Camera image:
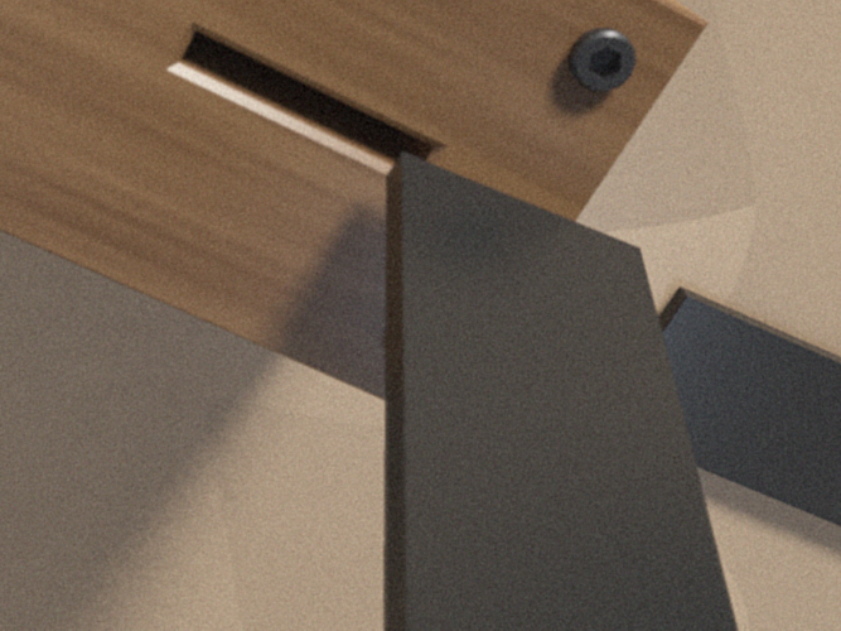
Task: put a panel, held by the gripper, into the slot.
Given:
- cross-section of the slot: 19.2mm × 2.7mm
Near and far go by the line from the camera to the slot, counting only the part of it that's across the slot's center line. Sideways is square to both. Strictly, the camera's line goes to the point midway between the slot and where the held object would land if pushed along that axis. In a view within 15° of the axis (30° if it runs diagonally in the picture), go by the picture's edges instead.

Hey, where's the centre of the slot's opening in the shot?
(309, 108)
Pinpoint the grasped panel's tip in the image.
(514, 210)
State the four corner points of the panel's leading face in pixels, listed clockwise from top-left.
(401, 149), (640, 245), (620, 267), (386, 173)
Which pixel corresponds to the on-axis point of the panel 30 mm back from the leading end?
(564, 596)
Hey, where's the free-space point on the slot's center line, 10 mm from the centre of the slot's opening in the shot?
(319, 161)
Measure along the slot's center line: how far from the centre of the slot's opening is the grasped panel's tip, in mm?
2.3 mm
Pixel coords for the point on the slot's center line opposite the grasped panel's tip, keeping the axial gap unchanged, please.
(311, 119)
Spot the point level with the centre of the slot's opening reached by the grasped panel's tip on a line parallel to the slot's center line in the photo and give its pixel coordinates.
(506, 196)
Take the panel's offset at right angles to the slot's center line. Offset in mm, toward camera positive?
-12.0 mm
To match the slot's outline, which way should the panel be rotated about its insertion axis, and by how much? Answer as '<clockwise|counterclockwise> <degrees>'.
clockwise 4
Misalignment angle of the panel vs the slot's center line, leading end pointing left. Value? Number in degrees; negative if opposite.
-12
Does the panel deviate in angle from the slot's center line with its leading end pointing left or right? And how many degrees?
Right, 12°
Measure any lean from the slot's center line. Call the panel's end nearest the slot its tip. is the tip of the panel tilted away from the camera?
no
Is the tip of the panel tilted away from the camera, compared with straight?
No
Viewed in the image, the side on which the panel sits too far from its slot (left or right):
Right
